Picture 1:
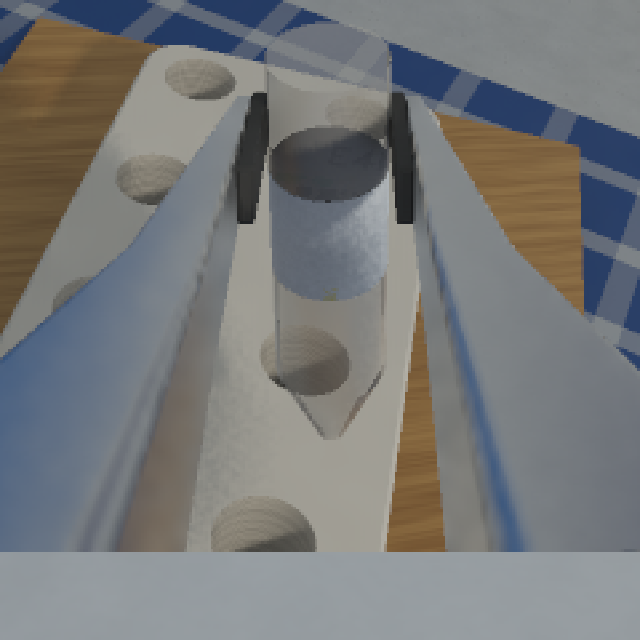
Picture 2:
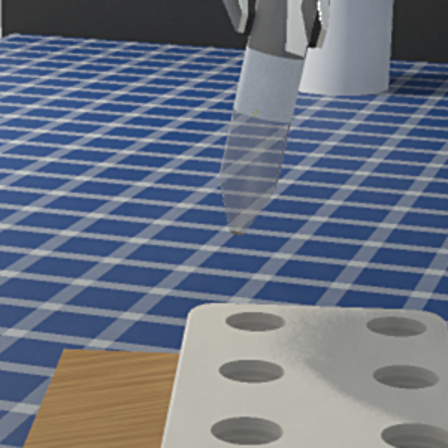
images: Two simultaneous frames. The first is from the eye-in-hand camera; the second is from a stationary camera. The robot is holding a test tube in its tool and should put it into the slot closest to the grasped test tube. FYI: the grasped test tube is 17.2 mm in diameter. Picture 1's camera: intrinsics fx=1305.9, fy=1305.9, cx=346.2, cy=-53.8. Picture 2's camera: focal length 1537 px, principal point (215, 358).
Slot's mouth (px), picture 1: (263, 541)
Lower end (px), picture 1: (331, 429)
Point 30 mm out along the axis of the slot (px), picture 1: (292, 420)
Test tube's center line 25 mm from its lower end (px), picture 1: (330, 315)
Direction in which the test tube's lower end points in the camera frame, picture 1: [0.00, 0.88, 0.48]
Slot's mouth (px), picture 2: (255, 321)
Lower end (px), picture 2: (236, 233)
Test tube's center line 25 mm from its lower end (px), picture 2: (254, 151)
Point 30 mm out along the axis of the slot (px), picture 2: (258, 226)
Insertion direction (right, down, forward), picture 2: [-0.02, 0.94, 0.35]
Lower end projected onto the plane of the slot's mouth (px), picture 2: (234, 322)
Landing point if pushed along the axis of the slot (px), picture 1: (301, 542)
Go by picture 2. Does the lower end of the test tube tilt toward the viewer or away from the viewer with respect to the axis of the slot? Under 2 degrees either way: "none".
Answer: none
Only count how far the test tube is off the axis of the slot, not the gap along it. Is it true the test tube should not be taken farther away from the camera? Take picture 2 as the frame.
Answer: No
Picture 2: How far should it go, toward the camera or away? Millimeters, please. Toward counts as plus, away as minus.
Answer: -1.6 mm
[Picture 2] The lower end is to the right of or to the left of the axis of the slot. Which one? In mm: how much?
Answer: 6.5 mm left
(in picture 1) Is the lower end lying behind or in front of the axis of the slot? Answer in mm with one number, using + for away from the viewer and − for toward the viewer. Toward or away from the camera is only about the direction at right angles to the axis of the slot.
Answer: +1.9
